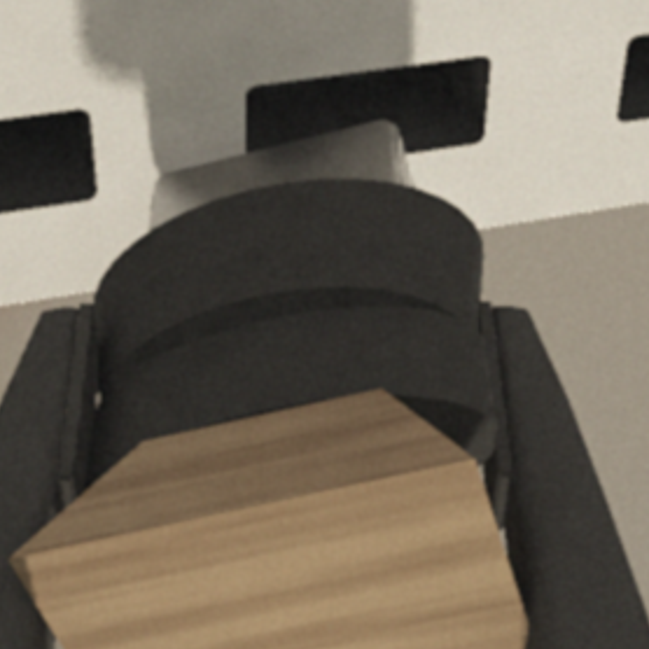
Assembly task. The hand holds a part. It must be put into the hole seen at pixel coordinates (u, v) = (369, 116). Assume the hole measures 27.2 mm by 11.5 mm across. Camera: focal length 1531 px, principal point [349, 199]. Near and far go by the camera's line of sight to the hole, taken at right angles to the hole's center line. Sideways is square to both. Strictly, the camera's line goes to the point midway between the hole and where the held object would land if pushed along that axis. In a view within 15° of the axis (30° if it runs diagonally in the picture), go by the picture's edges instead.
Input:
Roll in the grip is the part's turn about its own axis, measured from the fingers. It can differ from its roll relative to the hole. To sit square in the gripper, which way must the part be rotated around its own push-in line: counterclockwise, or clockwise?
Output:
It must be rotated clockwise, by 17 degrees.

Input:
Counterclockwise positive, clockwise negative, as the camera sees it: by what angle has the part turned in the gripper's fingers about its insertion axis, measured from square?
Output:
17°

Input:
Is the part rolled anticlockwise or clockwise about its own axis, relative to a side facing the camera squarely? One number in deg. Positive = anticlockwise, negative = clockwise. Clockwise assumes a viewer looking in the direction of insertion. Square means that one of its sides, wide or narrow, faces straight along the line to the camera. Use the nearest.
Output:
17

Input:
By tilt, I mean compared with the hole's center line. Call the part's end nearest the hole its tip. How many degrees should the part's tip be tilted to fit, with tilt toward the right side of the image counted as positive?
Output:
-13°

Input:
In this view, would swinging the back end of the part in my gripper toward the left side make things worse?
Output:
Yes

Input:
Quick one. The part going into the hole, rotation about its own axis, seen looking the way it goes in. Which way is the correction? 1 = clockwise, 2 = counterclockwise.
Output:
1

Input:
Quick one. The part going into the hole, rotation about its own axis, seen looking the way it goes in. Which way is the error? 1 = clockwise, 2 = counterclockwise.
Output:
2

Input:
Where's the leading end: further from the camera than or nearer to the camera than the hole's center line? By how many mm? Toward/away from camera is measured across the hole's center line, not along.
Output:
Further, 0.4 mm

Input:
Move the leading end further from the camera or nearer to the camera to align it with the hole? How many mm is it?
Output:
Nearer, 0.4 mm

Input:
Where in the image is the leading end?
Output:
[286, 184]

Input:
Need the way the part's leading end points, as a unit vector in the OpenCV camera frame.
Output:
[-0.03, -0.60, 0.80]

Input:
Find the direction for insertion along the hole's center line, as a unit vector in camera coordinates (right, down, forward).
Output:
[-0.28, -0.57, 0.77]

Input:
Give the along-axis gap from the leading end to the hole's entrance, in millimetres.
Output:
3.7 mm

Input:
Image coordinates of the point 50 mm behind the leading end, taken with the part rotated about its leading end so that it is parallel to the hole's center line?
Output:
[440, 533]

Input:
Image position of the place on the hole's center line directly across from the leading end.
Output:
[379, 134]

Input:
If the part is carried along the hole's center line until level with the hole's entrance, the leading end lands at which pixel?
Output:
[278, 164]
